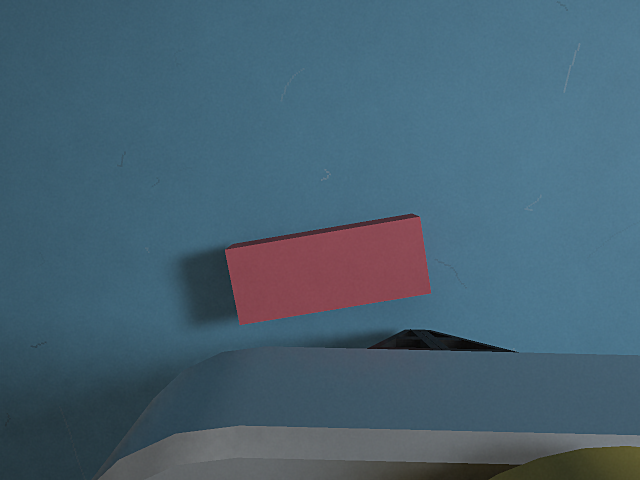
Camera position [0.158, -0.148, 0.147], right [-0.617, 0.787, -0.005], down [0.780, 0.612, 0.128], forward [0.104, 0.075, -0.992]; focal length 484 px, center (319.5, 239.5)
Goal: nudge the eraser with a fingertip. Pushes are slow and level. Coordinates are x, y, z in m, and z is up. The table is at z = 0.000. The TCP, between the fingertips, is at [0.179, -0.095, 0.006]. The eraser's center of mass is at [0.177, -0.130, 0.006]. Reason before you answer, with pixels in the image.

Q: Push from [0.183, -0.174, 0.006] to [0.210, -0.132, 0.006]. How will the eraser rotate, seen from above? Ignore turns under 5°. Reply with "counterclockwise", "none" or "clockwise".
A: Center of mass: [328, 267]
Path: [197, 191] to [256, 346]
Looking along the push, its line passes 0.028 m right of the center of mass.
Pushing on the right turns it counterclockwise.
Answer: counterclockwise
